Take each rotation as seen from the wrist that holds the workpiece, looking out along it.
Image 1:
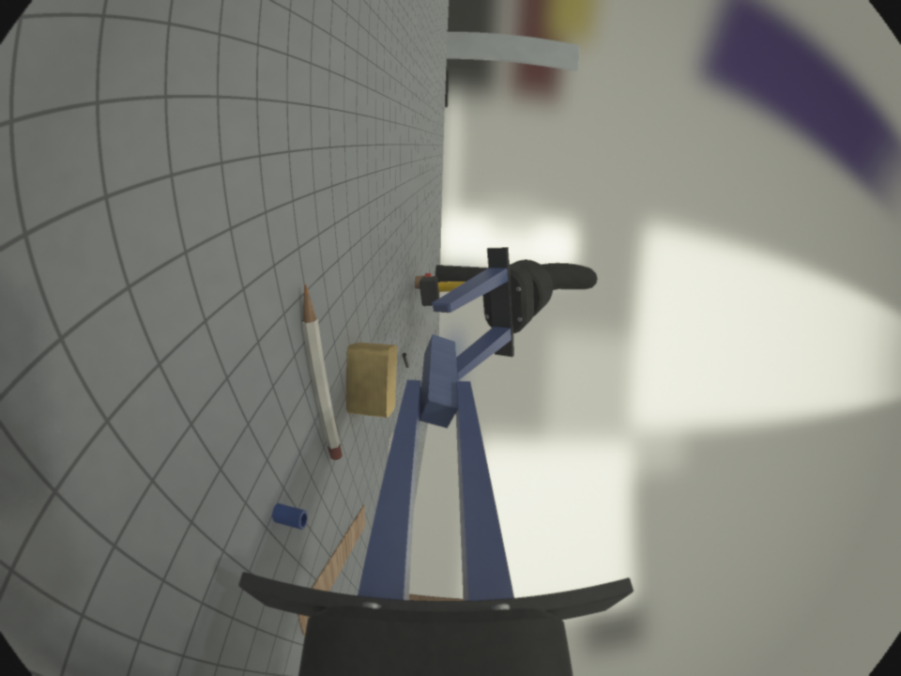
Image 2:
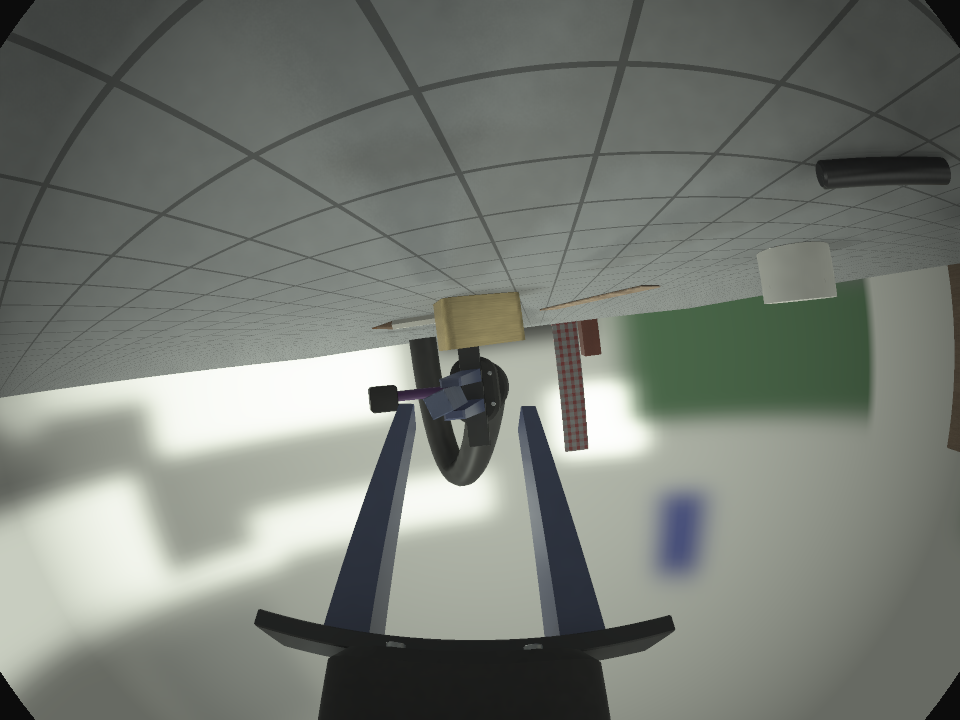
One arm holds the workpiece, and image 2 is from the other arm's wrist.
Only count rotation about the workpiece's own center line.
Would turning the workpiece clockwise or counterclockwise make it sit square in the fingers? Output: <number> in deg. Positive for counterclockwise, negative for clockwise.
19

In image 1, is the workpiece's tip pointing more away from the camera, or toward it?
away

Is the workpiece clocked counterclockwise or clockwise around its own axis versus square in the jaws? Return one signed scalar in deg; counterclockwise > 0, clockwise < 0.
-19
